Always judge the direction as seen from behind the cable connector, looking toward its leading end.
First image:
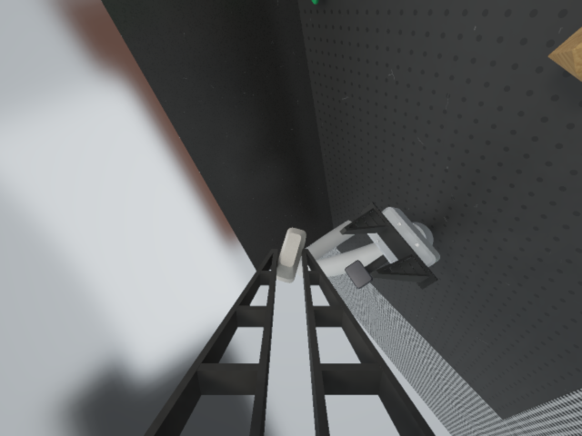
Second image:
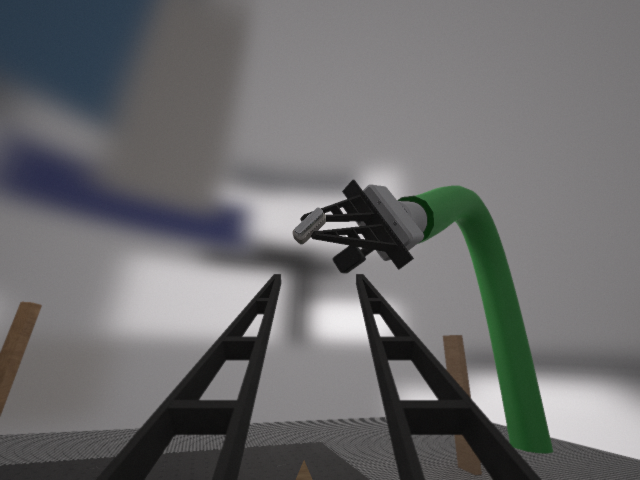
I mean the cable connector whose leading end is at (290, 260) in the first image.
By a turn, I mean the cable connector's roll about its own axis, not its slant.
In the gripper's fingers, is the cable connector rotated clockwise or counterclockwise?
clockwise
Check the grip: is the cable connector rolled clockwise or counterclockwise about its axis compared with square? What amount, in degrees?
16° clockwise
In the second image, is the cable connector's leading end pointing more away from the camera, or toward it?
toward
